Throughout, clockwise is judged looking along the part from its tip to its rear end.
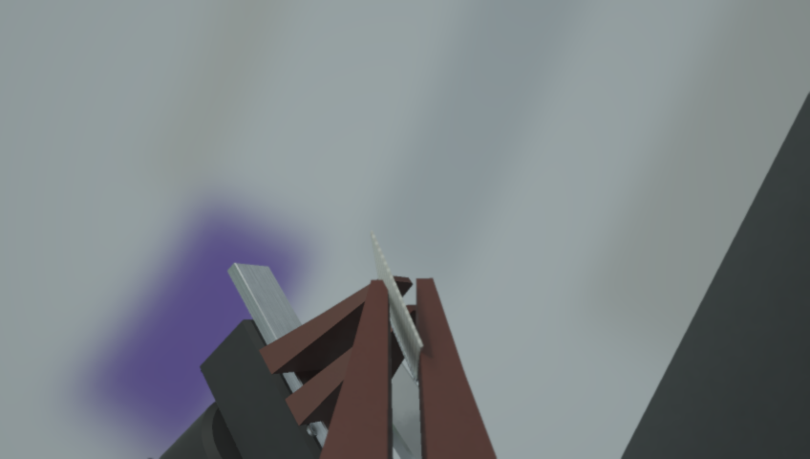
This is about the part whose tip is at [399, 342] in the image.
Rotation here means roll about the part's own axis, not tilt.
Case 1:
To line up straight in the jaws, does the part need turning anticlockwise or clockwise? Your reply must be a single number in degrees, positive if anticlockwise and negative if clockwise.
22
